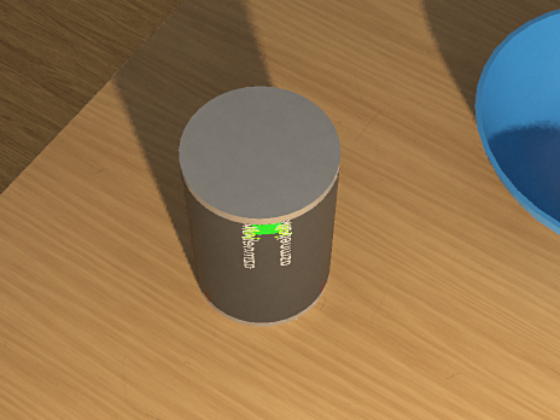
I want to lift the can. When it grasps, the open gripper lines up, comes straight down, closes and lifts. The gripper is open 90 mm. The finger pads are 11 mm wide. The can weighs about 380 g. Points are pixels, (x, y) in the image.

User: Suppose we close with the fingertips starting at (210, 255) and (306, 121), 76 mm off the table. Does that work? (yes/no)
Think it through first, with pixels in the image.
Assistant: Way in: clear.
The fingers overlap it by 34 mm from their tips.
Width at the pads: 73 mm
Once gripped, the pads press on it head-on.
Weight: about 380 g
Center of mass: (261, 213), 2 mm horizontally from the middle of where it's gripped
The pads can hold that.
Answer: yes
